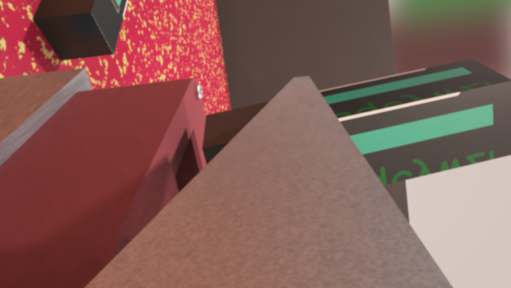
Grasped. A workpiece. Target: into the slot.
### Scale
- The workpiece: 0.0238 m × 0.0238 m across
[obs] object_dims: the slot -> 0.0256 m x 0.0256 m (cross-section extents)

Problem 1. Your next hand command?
Swing the workpiece's rear end 6° toward the bottom of the picture and 4° to the near side, pivoting on its leading end. Roll it 3° counterclockwise, as seen from its rear end. Move the workpiece 6 mm toward the bottom of the picture and 7 mm to the far side. Then slide it straight in.

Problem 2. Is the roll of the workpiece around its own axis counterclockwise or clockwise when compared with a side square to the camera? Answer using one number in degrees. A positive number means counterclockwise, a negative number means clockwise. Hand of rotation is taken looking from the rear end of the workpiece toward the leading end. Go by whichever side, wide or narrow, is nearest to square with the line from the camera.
27
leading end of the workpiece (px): (214, 166)
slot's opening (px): (195, 189)
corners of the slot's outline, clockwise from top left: (193, 132), (209, 198), (196, 250), (177, 177)
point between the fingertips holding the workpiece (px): (309, 138)
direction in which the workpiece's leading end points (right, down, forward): [-0.97, 0.21, -0.11]
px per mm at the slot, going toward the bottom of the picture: 3.3
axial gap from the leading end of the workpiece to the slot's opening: 8 mm
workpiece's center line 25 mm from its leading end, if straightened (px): (298, 156)
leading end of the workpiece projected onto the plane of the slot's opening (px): (187, 169)
